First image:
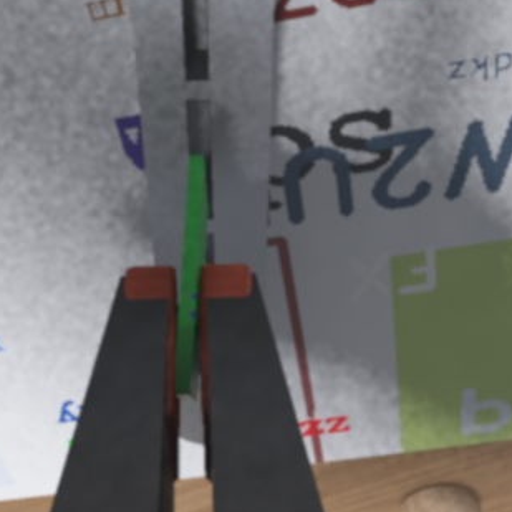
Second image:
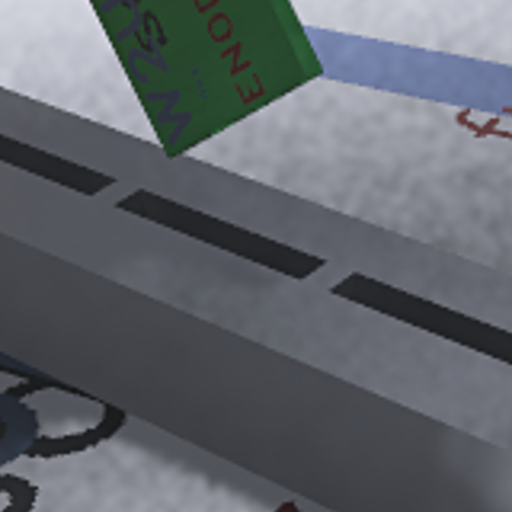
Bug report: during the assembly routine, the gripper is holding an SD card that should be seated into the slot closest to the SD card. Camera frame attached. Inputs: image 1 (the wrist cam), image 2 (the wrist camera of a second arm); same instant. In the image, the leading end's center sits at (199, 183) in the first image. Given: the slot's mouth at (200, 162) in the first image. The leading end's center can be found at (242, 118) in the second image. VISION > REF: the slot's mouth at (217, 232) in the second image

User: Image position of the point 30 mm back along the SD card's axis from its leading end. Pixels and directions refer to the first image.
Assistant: (187, 384)
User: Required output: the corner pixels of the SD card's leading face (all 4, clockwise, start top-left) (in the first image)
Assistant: (189, 154), (203, 155), (208, 207), (195, 206)
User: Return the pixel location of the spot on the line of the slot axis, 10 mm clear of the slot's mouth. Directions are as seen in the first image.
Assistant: (201, 196)
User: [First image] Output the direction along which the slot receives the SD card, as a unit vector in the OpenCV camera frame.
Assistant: [0.00, -0.54, 0.84]
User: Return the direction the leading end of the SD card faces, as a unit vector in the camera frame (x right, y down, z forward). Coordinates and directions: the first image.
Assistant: [0.06, -0.92, 0.38]
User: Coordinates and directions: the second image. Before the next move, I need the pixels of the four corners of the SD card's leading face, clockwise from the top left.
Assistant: (168, 159), (308, 80), (324, 72), (184, 152)
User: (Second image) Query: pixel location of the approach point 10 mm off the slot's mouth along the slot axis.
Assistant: (204, 143)
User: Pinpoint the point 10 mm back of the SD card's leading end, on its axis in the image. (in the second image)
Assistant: (194, 19)
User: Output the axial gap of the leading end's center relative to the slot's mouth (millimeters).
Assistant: 14.1 mm
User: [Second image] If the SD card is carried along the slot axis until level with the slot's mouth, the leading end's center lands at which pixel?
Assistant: (259, 247)
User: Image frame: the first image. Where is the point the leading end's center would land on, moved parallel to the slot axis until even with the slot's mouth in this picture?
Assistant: (198, 136)
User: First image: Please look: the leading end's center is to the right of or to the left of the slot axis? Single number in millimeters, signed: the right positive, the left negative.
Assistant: -0.3
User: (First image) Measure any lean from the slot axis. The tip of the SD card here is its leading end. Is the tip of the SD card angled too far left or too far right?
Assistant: Too far right
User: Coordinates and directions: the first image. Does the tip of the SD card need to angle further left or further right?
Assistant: Further left
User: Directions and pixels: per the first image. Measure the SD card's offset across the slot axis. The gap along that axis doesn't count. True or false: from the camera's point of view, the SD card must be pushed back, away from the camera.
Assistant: True
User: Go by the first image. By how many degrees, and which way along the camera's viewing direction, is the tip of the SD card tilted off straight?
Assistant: 35° toward the camera
